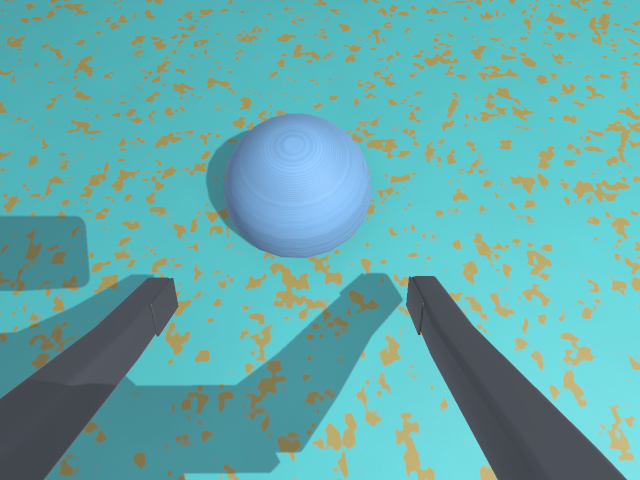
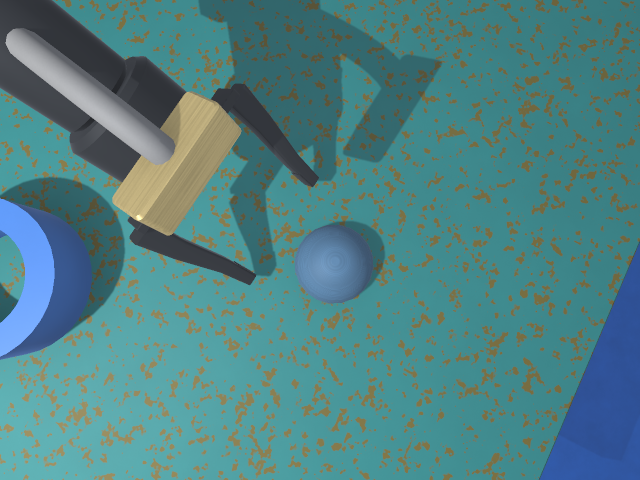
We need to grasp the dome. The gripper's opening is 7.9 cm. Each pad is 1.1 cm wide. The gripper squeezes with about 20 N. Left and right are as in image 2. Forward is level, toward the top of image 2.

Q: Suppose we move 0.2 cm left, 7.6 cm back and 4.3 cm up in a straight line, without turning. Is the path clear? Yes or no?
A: Yes
